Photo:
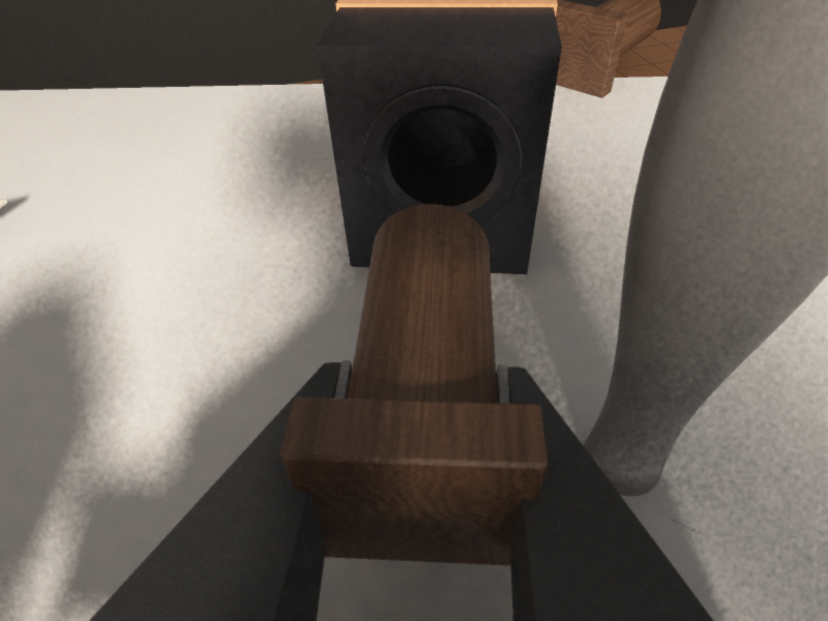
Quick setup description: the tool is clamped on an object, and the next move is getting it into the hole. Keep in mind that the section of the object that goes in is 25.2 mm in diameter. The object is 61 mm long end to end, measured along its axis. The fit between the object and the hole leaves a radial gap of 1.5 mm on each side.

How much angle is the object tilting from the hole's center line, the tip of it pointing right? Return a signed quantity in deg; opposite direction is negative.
-3

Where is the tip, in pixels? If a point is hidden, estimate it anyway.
(431, 248)

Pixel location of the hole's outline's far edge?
(435, 210)

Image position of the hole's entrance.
(441, 165)

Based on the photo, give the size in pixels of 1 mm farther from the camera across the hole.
3.5

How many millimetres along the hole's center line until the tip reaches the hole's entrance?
31.1 mm

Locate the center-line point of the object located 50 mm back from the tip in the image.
(419, 450)

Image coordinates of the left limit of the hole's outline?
(387, 158)

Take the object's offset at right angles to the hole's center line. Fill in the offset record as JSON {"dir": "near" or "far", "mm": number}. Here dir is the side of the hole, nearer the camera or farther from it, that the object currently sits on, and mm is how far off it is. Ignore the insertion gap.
{"dir": "far", "mm": 2.1}

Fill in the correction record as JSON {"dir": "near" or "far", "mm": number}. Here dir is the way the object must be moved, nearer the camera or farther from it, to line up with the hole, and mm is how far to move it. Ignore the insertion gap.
{"dir": "near", "mm": 2.1}

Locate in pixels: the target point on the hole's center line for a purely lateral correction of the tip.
(431, 241)

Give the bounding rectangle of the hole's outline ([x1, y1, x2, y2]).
[387, 113, 496, 210]

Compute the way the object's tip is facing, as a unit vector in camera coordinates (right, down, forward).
[0.06, -0.72, 0.69]

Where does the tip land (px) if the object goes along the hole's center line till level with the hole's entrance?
(441, 172)

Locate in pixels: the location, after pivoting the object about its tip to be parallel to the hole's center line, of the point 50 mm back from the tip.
(404, 448)
